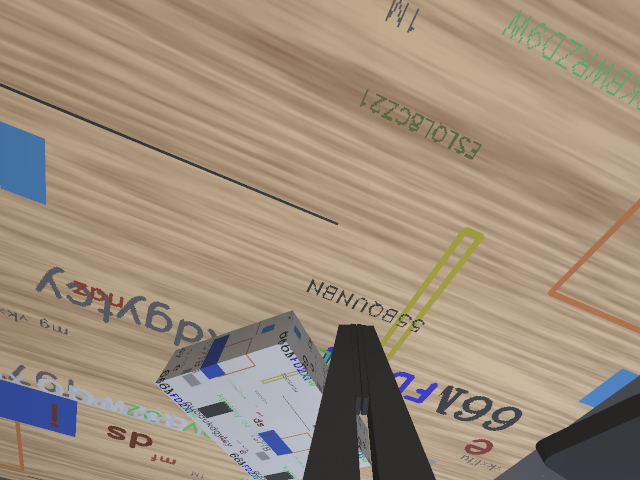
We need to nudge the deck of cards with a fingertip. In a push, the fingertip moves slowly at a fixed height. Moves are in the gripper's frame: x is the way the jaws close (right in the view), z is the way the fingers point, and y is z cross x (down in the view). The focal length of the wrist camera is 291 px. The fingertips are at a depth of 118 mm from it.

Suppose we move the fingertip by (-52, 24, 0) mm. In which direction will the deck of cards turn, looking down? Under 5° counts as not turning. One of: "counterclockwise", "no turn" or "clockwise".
counterclockwise

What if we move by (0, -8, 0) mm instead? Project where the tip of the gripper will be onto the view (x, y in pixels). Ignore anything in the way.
(356, 316)

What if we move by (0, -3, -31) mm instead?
(361, 400)

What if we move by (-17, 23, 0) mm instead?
(314, 370)
